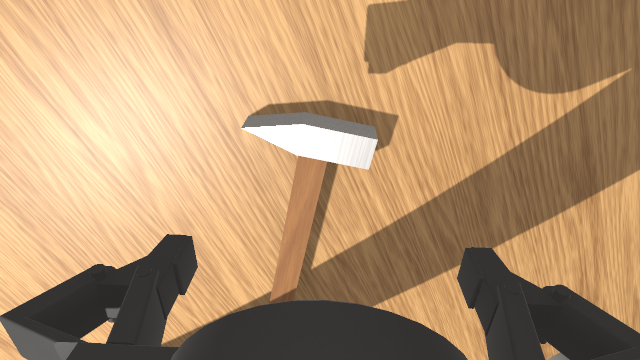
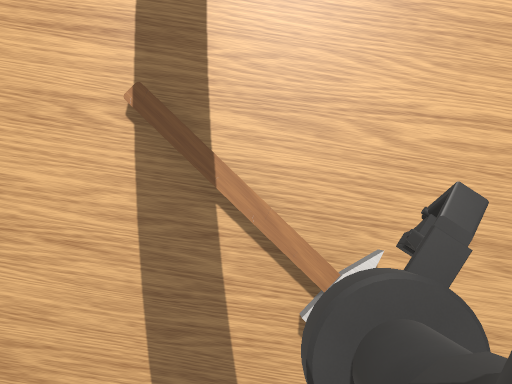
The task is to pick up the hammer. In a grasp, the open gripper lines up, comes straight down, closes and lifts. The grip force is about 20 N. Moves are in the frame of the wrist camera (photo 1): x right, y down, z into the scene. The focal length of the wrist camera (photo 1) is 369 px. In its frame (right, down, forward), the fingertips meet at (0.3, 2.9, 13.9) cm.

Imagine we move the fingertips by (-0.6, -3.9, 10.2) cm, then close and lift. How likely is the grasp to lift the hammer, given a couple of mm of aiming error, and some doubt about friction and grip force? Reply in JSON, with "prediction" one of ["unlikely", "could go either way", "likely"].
{"prediction": "could go either way"}

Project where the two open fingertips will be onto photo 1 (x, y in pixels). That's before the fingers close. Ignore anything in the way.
(238, 161) and (391, 166)

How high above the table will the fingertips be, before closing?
1.0 cm
